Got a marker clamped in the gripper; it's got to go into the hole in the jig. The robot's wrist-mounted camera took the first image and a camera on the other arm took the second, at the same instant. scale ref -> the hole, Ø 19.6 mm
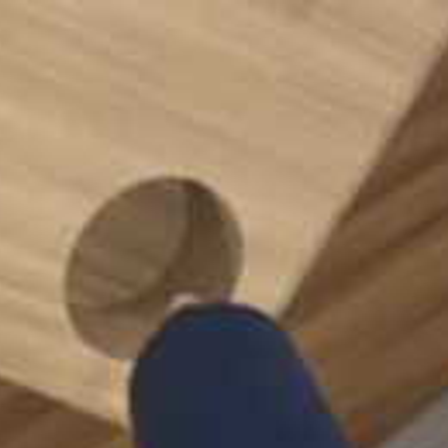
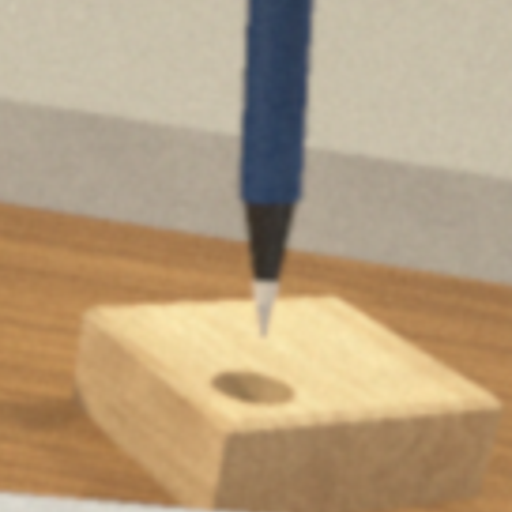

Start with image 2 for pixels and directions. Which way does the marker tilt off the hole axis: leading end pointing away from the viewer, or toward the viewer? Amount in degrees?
Toward, 6°
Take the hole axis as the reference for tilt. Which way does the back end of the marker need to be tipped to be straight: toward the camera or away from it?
The back end needs to be tipped toward the camera.
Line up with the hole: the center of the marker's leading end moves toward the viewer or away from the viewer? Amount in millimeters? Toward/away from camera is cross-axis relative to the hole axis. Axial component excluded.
Toward, 0.1 mm
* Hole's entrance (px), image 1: (152, 273)
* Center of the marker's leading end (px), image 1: (180, 301)
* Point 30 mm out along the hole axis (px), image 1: (230, 352)
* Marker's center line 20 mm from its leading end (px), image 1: (199, 353)
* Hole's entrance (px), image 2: (253, 387)
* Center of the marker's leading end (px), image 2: (263, 337)
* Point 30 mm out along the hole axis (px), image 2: (277, 259)
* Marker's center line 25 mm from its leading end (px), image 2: (268, 222)
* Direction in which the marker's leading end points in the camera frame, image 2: [-0.01, 0.93, 0.36]
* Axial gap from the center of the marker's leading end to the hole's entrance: 12.1 mm
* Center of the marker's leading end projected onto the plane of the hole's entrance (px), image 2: (253, 387)
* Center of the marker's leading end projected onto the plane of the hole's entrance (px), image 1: (152, 272)
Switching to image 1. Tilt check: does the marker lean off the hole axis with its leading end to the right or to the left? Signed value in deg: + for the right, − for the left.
10
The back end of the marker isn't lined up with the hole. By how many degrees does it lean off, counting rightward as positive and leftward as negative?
-10°
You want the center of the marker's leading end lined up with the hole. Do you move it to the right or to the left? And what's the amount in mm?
0.0 mm
